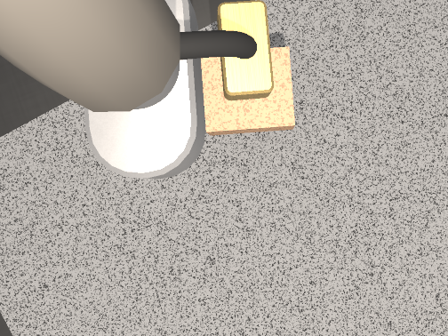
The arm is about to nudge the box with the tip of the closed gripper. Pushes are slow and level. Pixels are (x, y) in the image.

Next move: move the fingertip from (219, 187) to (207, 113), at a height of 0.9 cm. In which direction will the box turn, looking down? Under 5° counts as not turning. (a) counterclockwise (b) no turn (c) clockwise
c
